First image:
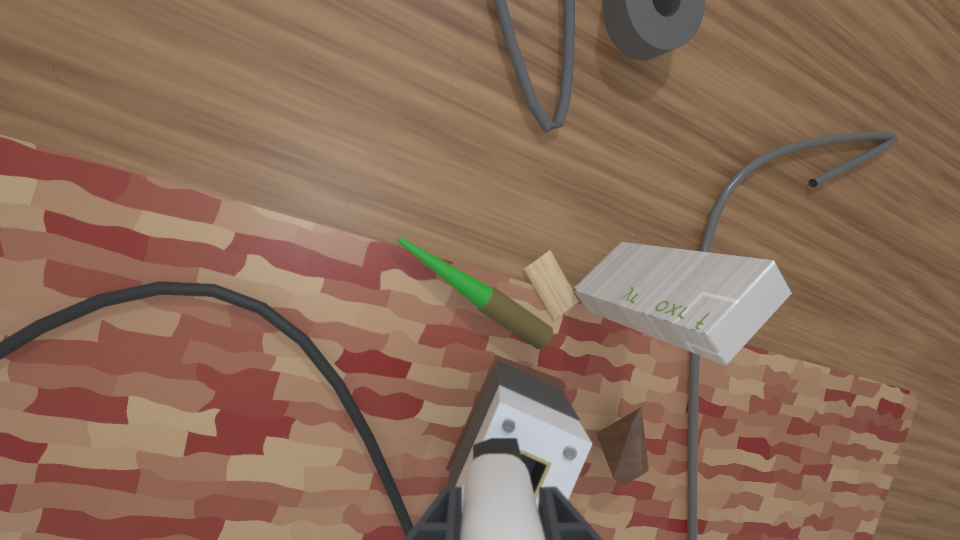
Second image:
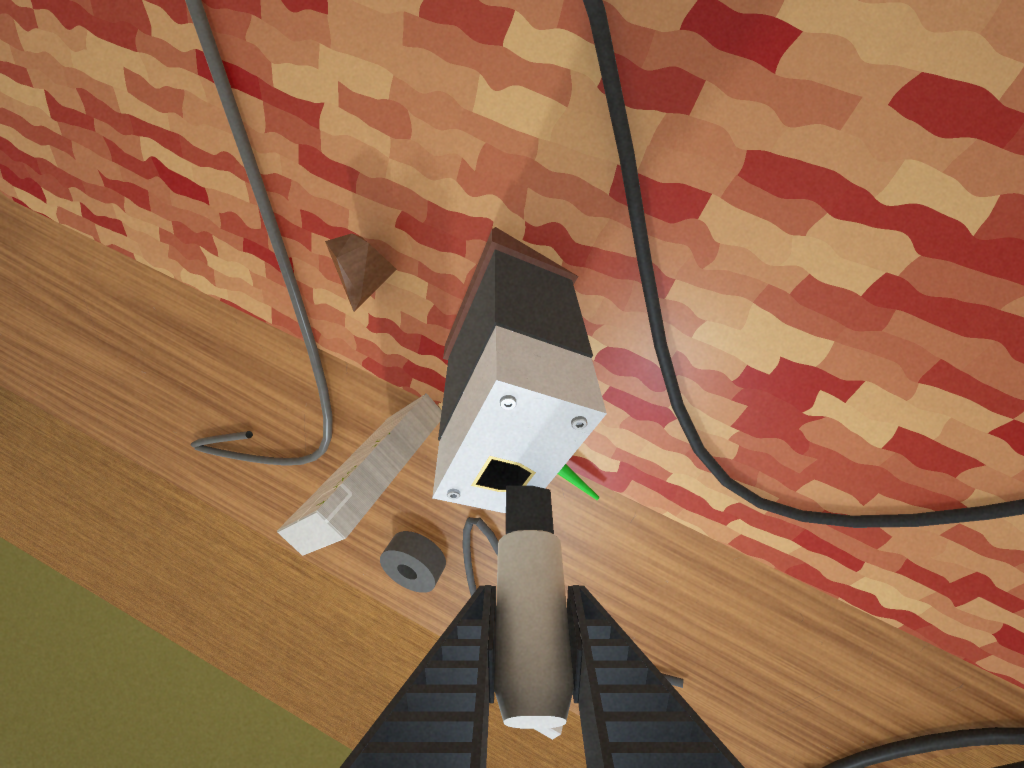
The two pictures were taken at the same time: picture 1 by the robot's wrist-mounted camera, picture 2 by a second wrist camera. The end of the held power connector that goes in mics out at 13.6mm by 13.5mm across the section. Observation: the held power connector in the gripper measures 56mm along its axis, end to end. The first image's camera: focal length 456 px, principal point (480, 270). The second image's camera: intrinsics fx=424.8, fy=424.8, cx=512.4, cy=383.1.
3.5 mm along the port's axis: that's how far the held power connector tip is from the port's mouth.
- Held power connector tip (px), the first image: (495, 459)
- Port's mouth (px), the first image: (517, 475)
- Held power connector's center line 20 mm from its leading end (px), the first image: (497, 489)
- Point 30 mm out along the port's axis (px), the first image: (523, 526)
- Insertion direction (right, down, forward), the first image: [0.03, 0.03, 1.00]
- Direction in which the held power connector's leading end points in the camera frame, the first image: [0.00, 0.01, 1.00]
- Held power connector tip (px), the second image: (527, 497)
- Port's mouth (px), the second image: (504, 476)
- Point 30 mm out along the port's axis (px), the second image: (506, 573)
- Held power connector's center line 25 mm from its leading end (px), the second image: (530, 577)
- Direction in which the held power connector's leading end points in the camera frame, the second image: [0.00, -0.66, 0.75]
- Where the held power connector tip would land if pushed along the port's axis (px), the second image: (527, 488)
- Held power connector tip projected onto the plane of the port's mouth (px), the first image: (495, 455)
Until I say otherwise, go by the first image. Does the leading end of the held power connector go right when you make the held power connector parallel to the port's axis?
Yes
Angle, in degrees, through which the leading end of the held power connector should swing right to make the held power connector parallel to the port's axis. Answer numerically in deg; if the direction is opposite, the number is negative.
+2
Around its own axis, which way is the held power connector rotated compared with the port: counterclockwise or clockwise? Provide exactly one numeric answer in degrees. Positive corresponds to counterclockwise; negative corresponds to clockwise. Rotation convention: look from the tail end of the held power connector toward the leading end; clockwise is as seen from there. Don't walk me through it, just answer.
+24
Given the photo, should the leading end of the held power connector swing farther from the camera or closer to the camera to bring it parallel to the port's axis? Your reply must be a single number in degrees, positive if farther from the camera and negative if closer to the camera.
+1
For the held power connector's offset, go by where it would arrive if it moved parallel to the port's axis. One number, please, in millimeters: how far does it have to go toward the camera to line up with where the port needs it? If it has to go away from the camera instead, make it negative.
-7 mm
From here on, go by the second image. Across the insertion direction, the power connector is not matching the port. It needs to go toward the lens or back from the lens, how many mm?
Toward the lens, 7 mm.
